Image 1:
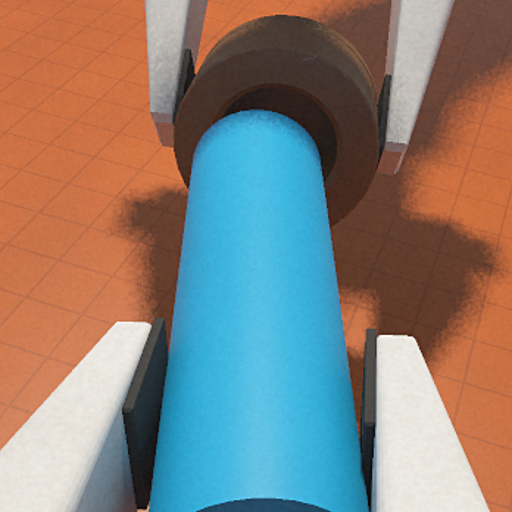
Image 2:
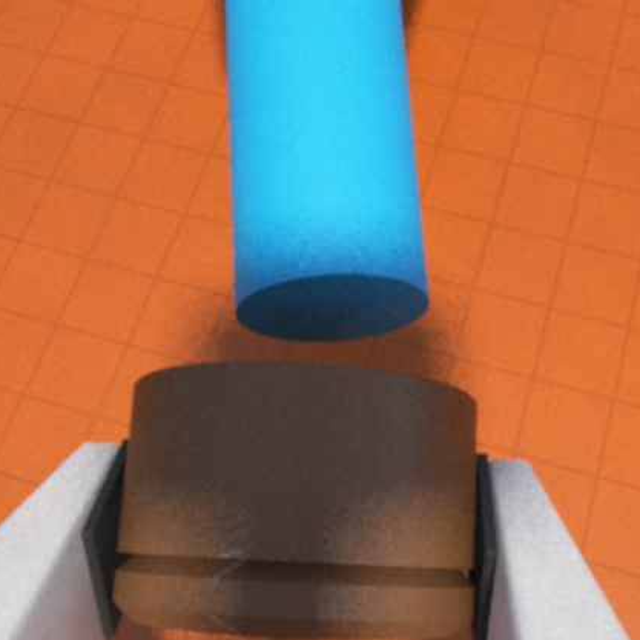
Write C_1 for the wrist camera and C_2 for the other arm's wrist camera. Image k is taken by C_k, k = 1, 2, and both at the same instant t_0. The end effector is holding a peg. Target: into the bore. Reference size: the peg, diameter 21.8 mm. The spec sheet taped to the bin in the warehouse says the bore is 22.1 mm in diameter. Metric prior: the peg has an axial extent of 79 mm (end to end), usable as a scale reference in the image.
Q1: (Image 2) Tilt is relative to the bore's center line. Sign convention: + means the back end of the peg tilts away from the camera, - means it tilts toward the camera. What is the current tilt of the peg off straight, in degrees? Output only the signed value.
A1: +5.0
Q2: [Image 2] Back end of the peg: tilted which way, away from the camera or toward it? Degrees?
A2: Away from the camera, 5.0°
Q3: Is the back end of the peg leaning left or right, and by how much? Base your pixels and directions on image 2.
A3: Left, 6.2°
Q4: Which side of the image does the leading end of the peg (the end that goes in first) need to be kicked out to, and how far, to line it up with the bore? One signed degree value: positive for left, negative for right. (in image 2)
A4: 6.2°
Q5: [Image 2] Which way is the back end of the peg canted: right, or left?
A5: It's canted left.
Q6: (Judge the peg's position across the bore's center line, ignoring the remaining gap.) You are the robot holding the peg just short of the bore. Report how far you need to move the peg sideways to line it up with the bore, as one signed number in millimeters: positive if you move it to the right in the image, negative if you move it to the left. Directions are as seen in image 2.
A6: -2.3 mm
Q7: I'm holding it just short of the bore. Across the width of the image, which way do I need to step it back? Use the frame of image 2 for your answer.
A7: To the left.
